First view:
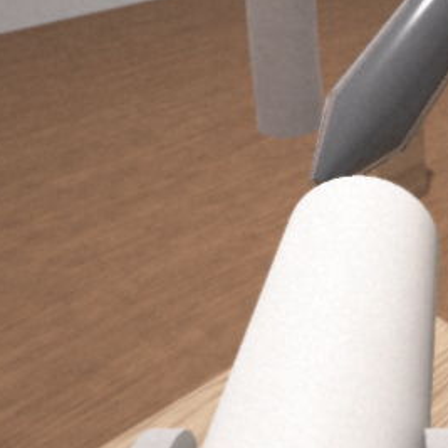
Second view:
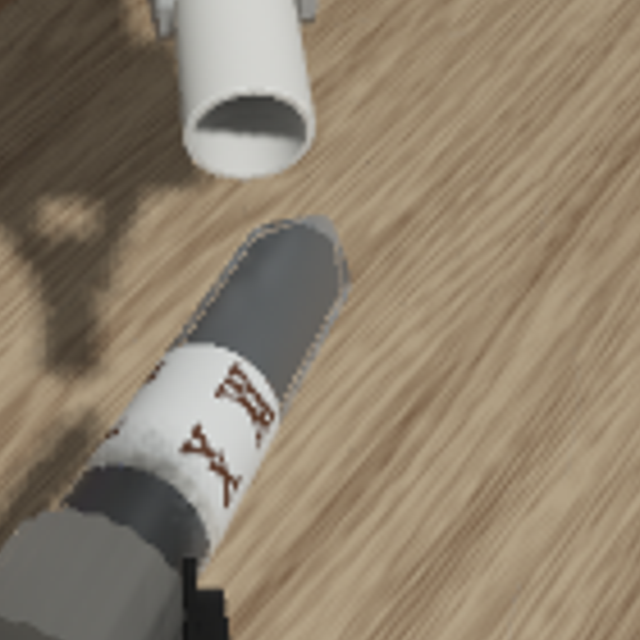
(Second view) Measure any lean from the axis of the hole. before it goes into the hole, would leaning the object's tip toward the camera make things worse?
no

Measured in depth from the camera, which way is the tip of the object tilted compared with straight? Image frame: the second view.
Away from the camera

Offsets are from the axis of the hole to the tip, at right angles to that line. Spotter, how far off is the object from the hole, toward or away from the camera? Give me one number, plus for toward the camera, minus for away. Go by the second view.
-3.5 mm

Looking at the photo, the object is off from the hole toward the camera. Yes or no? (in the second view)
No

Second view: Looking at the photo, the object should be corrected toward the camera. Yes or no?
Yes

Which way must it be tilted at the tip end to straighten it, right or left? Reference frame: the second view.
left

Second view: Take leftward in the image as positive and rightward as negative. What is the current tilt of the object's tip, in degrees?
-20°

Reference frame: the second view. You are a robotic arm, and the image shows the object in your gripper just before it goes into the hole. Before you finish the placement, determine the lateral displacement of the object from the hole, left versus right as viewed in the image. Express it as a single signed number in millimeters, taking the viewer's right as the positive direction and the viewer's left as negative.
+8.2 mm

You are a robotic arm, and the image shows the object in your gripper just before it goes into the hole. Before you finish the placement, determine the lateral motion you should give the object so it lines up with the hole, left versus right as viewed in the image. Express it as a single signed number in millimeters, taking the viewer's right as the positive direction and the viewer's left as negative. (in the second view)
-8.2 mm

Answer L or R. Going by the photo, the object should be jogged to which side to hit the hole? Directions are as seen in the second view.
L
